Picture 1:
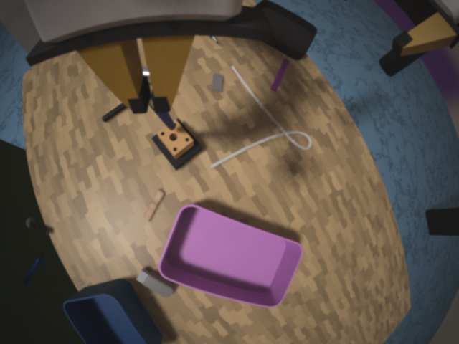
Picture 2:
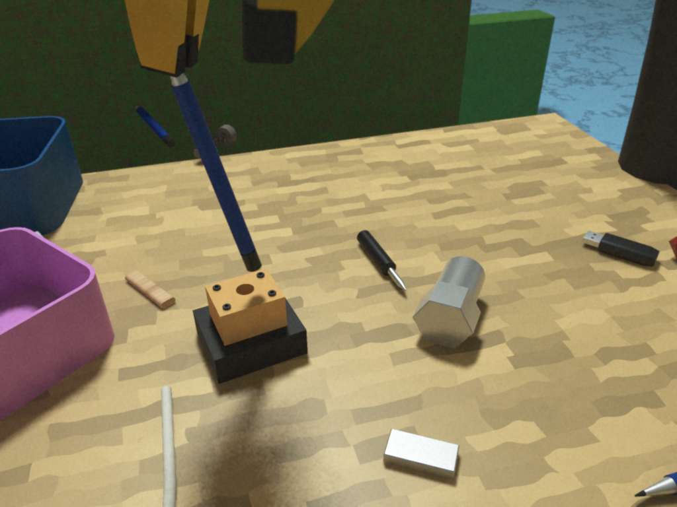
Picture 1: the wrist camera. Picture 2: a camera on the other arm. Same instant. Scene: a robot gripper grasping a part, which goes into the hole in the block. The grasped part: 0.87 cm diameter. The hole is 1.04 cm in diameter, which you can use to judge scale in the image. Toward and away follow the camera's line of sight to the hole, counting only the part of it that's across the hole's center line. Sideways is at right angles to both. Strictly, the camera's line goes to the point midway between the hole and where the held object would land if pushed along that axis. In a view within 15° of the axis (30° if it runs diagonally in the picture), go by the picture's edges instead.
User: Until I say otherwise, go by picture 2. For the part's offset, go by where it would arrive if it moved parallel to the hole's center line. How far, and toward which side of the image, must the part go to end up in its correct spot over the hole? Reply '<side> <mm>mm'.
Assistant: left 6.7mm
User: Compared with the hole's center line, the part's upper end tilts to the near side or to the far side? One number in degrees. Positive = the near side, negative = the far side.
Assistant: -5
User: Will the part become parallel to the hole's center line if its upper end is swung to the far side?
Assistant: no
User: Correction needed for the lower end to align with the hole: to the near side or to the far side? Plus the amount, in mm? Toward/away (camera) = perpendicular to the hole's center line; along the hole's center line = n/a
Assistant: 2.7 mm to the far side
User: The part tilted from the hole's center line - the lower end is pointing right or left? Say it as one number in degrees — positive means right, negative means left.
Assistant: 13
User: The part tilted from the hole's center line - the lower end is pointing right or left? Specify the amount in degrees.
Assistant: 13 degrees right
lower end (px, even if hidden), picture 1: (171, 126)
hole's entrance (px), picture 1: (173, 137)
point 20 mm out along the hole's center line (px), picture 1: (171, 131)
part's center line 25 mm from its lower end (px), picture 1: (169, 123)
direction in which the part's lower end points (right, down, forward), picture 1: [-0.19, -0.08, 0.98]
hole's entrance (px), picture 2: (245, 289)
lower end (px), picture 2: (254, 268)
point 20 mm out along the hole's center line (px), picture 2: (241, 260)
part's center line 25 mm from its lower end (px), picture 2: (239, 230)
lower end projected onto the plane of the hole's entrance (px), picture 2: (257, 290)
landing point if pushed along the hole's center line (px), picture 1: (173, 131)
